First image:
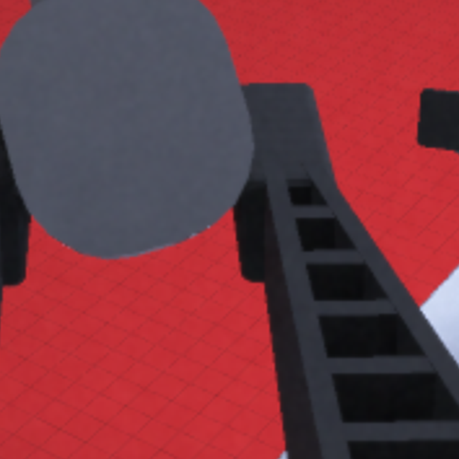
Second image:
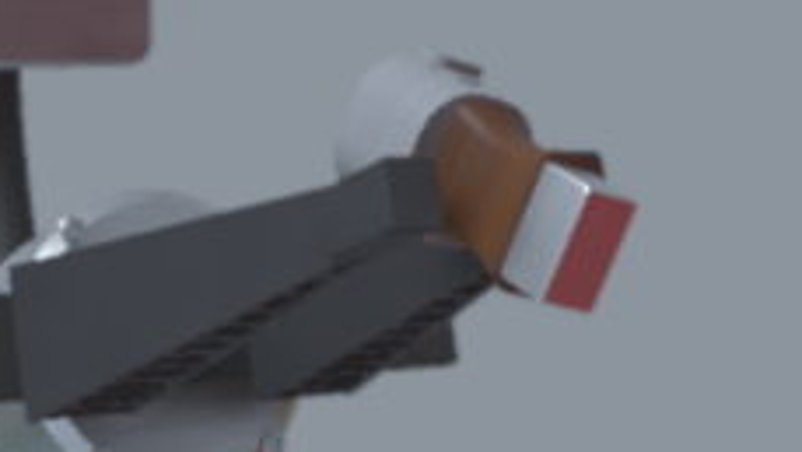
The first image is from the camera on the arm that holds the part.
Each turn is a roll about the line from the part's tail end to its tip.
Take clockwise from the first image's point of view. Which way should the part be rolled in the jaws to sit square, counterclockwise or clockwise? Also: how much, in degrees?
Clockwise, 15°
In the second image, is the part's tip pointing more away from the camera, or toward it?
Toward
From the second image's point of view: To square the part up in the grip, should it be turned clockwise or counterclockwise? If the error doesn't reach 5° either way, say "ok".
Counterclockwise
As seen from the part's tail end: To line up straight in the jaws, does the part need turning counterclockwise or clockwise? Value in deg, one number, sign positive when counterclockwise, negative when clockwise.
-15
